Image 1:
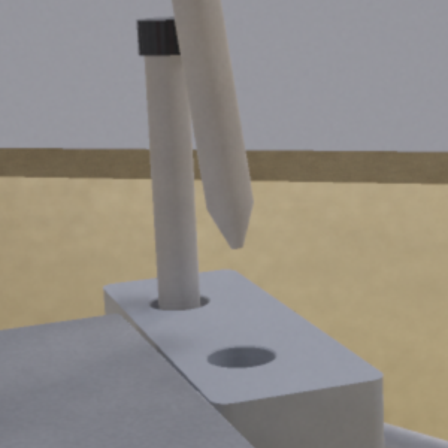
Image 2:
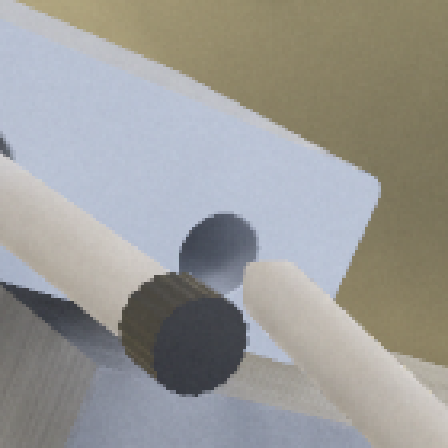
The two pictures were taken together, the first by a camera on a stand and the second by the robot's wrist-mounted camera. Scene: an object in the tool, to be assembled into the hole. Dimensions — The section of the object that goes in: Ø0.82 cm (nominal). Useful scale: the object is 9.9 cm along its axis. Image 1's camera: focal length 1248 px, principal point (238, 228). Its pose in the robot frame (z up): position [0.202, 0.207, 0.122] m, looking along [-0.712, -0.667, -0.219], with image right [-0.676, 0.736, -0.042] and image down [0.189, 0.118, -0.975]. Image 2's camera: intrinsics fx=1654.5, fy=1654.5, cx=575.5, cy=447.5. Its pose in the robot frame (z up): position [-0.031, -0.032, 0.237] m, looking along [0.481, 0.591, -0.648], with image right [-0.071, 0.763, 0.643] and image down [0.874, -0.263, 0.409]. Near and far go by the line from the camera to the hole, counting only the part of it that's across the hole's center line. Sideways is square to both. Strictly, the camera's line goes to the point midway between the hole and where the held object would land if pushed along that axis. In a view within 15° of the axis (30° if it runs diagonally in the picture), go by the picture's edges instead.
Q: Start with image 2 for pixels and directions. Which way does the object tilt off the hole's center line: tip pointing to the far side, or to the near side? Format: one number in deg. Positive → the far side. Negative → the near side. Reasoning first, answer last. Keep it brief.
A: If it were straight, the object would be seen about 37° from end-on
It's seen about 31° from end-on
Its rear end leans 37 - 31 = 6° to the near side, so its tip points to the far side
So: 6
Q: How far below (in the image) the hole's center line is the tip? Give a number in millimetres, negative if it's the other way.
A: -1.0
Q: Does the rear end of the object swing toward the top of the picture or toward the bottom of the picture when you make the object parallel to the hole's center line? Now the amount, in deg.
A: 6° up
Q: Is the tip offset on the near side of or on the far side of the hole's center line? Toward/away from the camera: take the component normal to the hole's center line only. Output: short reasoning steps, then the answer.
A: Image 2: tip at (252, 269), hole at (219, 256)
Image 1: tip at (237, 248), hole at (240, 356)
Let g be the gap along the axis, d the offset away from image 2's camera, and s the offset downward in image 2
s ≈ -1.0 mm
In image 2 it looks 4.1 mm out along the axis: 0.59 g + 0.81 d = 4.1
In image 1 it looks 18.5 mm out along the axis: 0.95 g - 0.32 d - 0.03 s = 18.5
Solving: g = 17.0 mm, d = -7.3 mm
So: near side
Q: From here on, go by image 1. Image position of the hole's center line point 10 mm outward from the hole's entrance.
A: (238, 299)
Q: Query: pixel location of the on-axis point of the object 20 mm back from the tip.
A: (218, 133)
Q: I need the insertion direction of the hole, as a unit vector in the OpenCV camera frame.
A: [0.04, 0.97, 0.22]
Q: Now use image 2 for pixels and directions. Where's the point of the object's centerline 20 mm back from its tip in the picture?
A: (317, 334)
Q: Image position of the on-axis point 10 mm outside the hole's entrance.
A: (258, 282)
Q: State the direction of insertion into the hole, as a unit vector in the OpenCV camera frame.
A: [-0.64, -0.41, 0.65]
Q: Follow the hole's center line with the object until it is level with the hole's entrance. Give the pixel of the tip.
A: (184, 225)
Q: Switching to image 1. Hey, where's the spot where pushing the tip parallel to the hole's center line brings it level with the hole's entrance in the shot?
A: (241, 342)
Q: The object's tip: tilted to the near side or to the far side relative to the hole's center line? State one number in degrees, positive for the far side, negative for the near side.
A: -6
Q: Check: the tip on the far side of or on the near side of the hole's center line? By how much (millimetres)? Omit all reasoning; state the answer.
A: 7.3 mm to the far side
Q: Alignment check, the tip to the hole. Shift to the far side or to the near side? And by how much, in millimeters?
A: 7.3 mm to the near side
